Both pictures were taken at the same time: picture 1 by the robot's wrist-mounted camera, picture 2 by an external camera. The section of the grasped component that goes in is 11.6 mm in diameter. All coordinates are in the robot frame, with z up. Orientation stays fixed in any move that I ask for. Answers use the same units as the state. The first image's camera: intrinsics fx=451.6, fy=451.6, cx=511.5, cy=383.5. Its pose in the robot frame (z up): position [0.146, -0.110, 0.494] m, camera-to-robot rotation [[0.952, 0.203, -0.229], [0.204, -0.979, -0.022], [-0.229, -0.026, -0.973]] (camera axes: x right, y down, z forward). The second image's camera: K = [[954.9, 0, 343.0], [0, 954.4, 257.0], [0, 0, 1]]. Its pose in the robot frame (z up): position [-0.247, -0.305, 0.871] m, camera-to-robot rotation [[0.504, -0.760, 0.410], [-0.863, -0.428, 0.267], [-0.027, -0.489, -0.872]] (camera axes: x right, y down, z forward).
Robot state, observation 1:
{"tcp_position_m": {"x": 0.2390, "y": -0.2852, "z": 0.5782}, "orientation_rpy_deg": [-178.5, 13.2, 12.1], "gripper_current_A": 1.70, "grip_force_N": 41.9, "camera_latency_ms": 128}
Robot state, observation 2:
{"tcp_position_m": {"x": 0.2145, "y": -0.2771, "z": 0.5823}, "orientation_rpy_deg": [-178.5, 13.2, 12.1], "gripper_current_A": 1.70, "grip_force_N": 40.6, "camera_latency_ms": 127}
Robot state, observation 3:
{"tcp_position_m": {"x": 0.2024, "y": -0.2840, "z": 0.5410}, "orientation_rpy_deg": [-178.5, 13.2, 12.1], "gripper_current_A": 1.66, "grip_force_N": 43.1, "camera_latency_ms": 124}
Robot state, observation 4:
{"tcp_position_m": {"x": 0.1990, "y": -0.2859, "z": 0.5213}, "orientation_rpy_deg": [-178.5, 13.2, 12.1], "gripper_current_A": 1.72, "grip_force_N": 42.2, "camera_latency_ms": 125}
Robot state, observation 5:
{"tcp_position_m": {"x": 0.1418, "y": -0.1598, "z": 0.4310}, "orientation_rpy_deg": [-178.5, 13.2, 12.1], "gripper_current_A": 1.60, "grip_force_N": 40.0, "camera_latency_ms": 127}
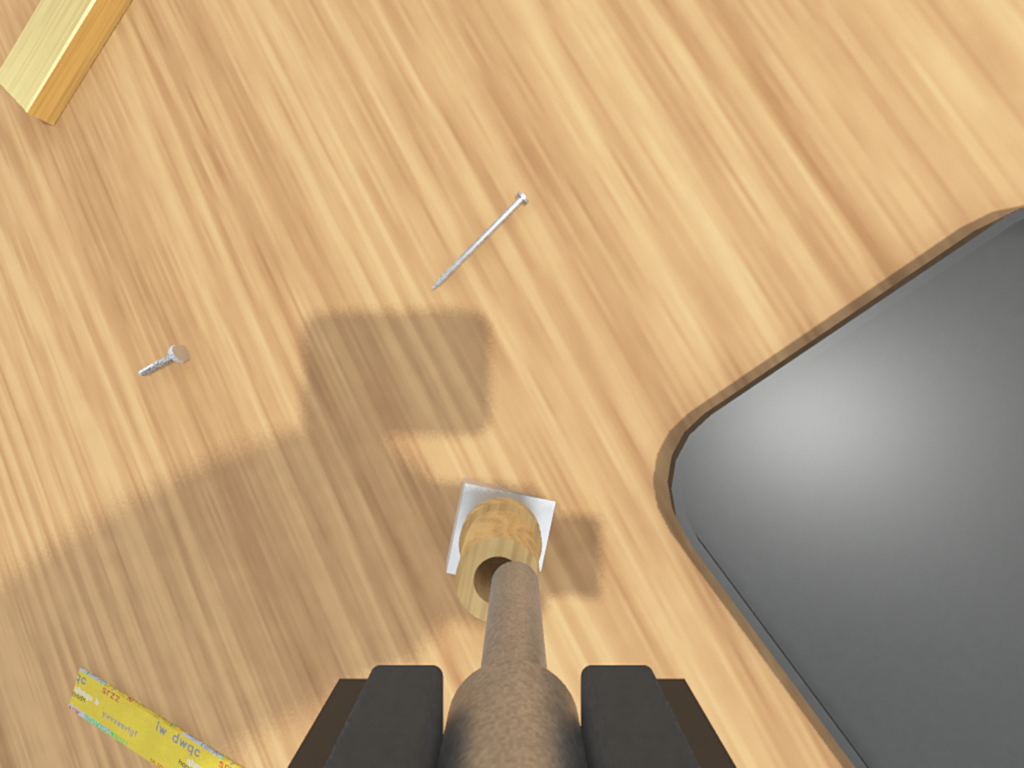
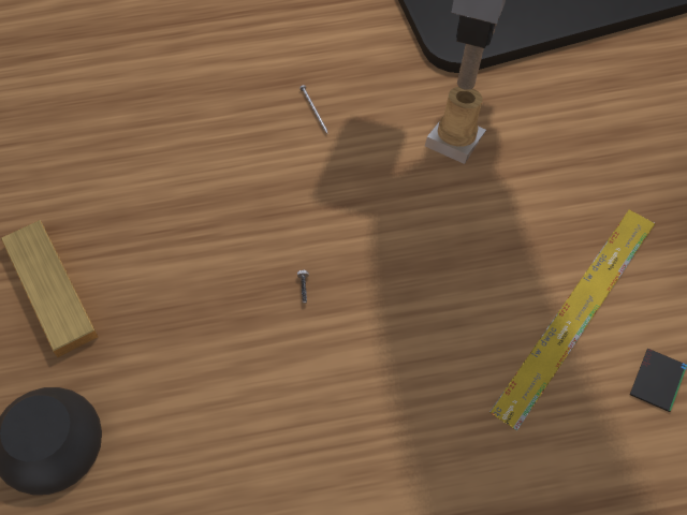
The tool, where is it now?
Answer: {"x": 0.1418, "y": -0.1598, "z": 0.4310}
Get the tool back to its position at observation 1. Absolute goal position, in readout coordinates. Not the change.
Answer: {"x": 0.2390, "y": -0.2852, "z": 0.5782}
